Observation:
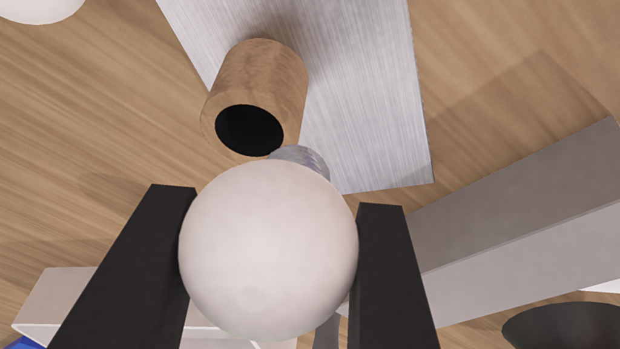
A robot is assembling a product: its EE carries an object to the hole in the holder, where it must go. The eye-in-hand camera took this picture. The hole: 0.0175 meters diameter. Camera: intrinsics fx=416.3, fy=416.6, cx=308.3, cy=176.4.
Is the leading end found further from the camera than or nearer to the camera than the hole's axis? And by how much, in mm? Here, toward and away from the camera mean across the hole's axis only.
0.5 mm further
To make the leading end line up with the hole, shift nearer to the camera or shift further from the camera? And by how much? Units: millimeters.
0.5 mm nearer
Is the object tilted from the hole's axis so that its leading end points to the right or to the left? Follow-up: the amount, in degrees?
6° right
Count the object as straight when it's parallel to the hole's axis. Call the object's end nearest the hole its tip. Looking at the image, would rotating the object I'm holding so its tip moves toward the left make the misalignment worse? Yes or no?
No
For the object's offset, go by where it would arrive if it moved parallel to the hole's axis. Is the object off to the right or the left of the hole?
It's off to the right.
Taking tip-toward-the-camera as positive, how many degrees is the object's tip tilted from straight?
-29 degrees
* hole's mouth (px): [249, 132]
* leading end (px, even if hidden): [295, 177]
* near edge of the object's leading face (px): [305, 147]
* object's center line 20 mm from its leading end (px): [283, 210]
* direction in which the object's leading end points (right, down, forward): [0.09, -0.31, 0.95]
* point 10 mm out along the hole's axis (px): [240, 160]
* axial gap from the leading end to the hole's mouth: 10.9 mm
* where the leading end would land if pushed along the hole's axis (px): [301, 146]
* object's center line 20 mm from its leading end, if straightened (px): [283, 249]
